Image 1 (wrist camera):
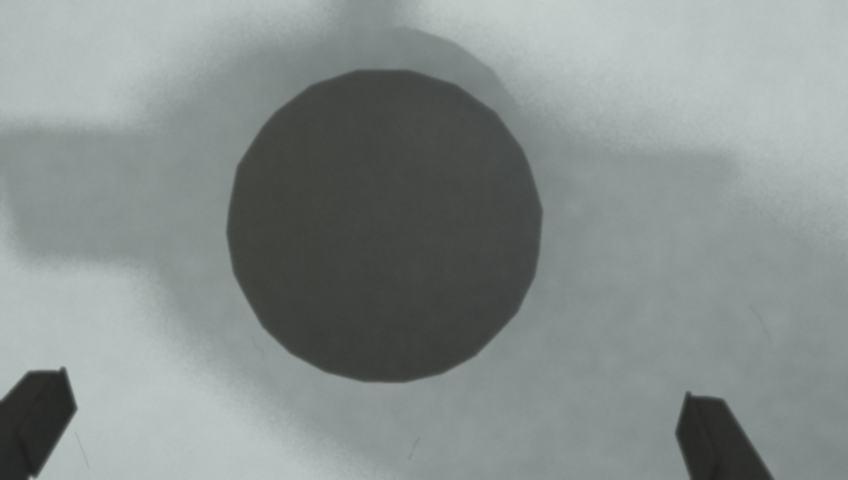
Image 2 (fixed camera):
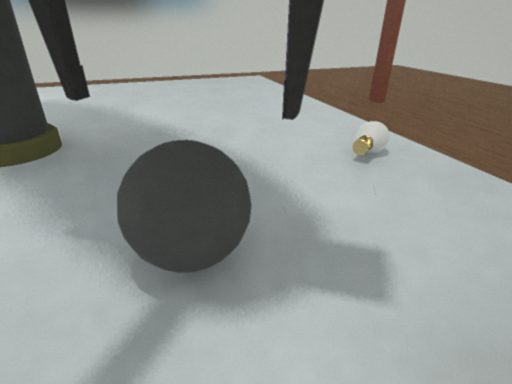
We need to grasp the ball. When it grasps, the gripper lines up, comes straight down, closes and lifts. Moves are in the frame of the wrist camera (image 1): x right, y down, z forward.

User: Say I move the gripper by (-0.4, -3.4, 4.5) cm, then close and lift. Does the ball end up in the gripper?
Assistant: Yes

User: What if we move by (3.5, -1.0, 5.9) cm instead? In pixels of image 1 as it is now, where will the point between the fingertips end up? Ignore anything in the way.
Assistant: (524, 312)

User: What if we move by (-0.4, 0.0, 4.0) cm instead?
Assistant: (368, 364)
